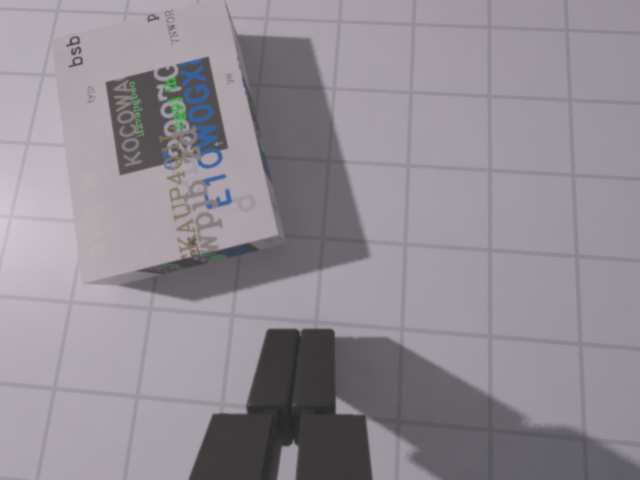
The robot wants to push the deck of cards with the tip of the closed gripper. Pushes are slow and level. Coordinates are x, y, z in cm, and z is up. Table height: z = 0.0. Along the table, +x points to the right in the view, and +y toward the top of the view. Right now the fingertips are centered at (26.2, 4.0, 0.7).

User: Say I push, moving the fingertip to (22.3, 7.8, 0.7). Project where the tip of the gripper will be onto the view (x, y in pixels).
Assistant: (184, 229)

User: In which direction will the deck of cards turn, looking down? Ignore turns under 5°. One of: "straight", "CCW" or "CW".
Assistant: CW
